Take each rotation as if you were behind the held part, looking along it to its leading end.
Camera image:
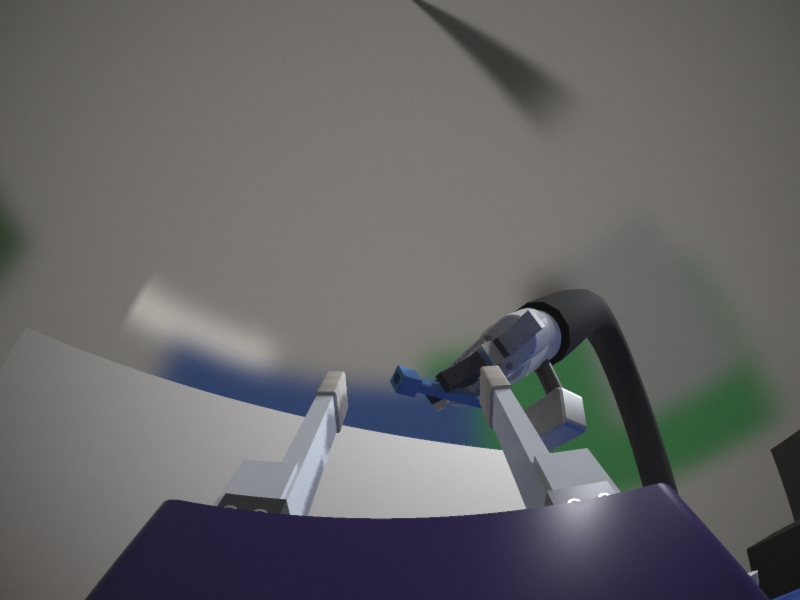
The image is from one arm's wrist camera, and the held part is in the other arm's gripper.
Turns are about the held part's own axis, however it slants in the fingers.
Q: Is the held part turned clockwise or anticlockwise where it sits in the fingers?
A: Clockwise
